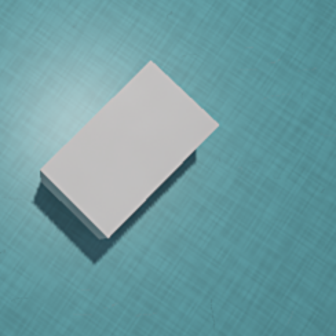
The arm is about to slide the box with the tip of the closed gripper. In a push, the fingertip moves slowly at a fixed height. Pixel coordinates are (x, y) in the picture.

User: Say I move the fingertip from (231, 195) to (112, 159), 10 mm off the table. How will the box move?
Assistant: It slides along with almost no turn.
